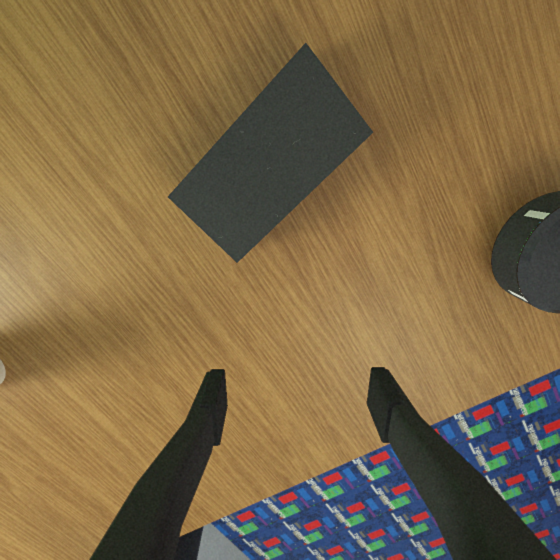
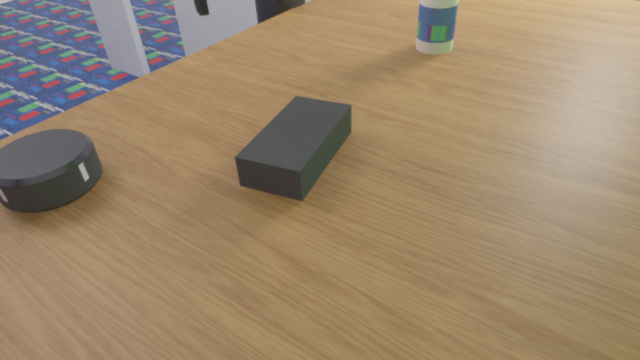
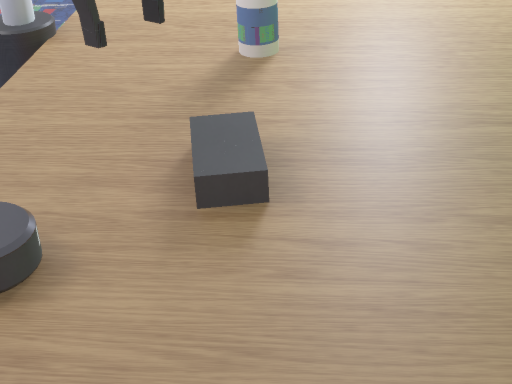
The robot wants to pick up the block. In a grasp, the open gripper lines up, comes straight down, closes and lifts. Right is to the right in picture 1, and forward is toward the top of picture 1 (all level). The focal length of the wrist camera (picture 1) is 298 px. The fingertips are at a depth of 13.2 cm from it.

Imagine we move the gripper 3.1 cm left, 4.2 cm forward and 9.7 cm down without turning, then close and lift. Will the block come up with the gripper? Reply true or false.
false

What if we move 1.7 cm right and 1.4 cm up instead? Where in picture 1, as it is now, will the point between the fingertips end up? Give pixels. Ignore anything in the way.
(342, 410)

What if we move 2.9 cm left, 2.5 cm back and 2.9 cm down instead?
(240, 387)
